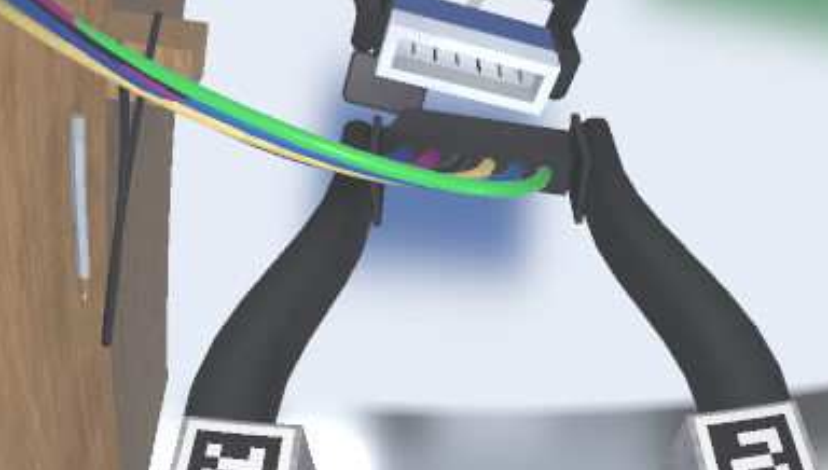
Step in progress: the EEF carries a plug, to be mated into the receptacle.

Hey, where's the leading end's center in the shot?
(484, 135)

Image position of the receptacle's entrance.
(468, 71)

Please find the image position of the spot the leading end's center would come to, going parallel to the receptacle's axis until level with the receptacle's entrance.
(480, 83)

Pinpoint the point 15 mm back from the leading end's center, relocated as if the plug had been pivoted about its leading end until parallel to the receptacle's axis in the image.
(488, 175)

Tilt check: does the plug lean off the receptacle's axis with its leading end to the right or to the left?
right

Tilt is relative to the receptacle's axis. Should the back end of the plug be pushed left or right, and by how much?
Right, 8.4°

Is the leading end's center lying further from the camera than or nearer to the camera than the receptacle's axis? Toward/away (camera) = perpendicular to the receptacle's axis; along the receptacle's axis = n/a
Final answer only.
further

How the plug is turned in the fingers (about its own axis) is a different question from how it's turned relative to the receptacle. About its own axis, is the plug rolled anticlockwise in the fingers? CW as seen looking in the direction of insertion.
no

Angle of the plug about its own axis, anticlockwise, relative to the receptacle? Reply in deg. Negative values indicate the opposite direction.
12.2

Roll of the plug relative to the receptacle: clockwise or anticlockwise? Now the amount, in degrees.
anticlockwise, 12.2°

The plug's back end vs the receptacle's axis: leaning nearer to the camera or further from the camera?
nearer

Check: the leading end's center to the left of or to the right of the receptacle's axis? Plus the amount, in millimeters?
right, 2.8 mm

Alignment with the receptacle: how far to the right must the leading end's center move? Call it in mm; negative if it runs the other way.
-2.8
